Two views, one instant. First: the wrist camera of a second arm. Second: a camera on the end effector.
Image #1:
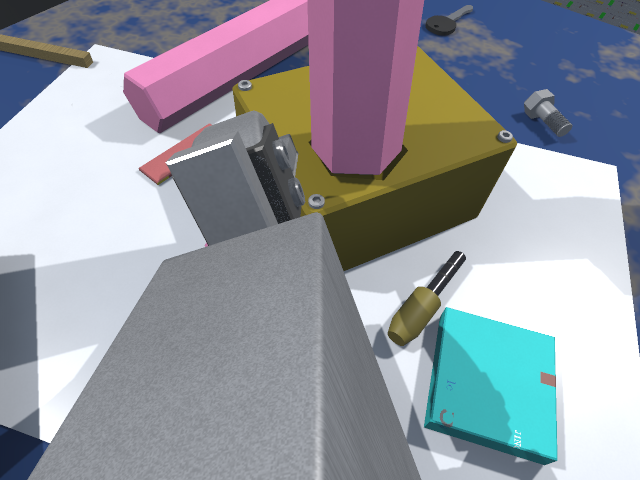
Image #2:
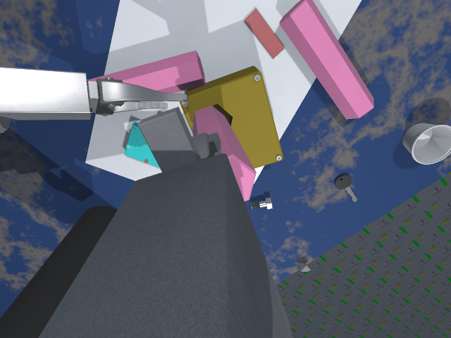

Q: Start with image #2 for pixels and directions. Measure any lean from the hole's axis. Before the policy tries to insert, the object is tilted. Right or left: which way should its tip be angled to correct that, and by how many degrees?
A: Right, 7.2 degrees
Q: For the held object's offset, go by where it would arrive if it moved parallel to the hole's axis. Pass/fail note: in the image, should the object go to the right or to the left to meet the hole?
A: To the right
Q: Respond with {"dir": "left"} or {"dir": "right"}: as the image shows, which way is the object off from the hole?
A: {"dir": "left"}
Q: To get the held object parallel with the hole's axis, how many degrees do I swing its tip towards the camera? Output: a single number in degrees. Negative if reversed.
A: 3.7
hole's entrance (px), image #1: (358, 146)
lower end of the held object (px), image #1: (356, 151)
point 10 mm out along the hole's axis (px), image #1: (361, 127)
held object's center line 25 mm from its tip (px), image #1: (359, 94)
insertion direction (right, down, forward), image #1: [-0.05, 0.58, 0.82]
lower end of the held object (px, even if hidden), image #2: (208, 122)
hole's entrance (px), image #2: (214, 123)
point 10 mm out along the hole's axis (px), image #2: (213, 126)
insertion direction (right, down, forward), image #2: [0.00, -0.47, 0.88]
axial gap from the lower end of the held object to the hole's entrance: 2.5 mm
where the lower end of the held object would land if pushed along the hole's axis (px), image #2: (208, 121)
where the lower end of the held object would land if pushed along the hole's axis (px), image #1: (355, 155)
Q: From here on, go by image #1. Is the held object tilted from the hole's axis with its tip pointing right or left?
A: right
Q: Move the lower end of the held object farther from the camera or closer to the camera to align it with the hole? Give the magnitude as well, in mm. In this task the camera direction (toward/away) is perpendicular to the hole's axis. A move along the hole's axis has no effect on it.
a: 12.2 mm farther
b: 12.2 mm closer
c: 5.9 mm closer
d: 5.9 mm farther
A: d
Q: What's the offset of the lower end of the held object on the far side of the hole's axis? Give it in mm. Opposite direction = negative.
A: -5.9
